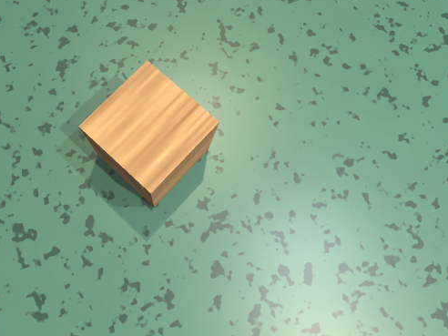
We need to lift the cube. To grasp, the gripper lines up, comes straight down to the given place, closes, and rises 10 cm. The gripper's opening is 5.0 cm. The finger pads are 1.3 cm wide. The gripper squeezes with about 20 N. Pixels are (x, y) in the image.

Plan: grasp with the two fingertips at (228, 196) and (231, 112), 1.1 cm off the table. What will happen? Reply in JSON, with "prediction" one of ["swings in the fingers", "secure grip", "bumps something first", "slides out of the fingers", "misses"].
{"prediction": "misses"}
